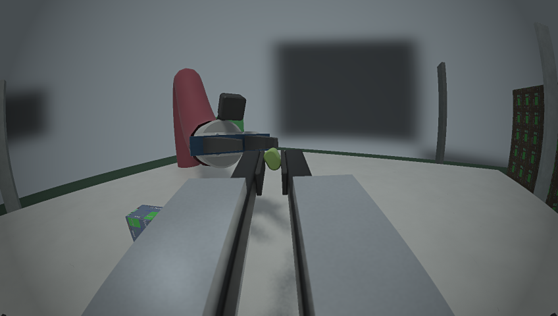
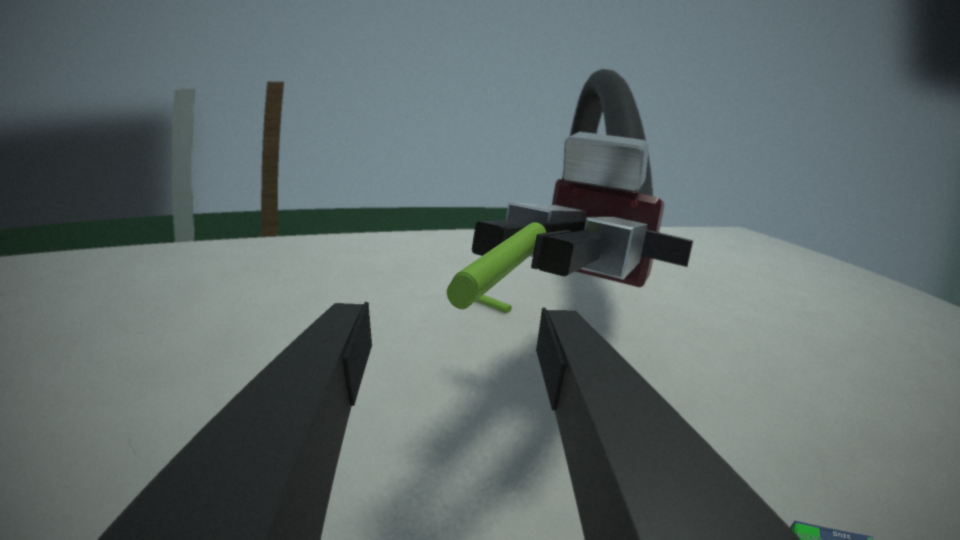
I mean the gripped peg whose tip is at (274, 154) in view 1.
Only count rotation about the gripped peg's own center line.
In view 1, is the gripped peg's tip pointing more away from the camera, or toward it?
Away
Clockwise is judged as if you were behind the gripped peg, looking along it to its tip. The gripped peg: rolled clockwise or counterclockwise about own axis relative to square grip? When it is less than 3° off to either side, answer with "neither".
Counterclockwise
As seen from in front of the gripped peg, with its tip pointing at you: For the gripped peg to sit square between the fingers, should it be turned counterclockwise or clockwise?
Counterclockwise
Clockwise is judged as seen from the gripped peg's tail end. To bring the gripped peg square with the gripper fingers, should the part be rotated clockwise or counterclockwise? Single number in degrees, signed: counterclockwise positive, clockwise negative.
-28
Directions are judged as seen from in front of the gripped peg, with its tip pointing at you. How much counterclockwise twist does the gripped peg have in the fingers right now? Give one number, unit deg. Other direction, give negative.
-28
